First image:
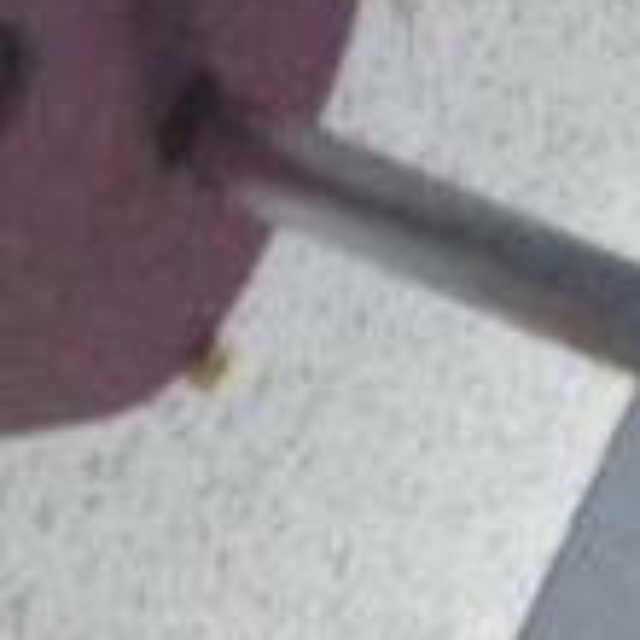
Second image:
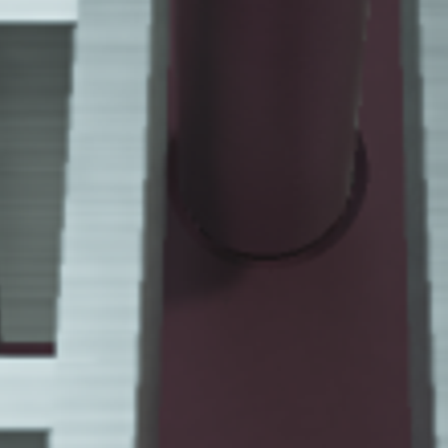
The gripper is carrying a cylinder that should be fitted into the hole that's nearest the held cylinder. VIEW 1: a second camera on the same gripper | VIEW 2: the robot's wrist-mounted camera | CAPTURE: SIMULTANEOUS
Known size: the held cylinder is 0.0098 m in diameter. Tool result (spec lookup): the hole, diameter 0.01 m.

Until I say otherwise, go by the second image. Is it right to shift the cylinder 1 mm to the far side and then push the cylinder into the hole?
Not yet. Swing the cylinder's rear end 2 degrees to the near side, pivoting on its tip. Then make that move, and guide it straight in.
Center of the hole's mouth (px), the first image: x=192, y=120
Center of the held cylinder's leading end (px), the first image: x=208, y=137
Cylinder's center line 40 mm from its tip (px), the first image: x=618, y=312
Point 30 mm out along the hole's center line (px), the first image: x=492, y=252
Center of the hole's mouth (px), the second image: x=267, y=170
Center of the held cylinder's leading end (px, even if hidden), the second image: x=264, y=178
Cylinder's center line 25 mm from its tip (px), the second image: x=271, y=4
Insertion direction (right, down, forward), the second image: [0.00, 0.50, 0.87]
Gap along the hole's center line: 2 mm
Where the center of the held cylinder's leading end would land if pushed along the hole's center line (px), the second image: x=265, y=191
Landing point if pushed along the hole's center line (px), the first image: x=185, y=126
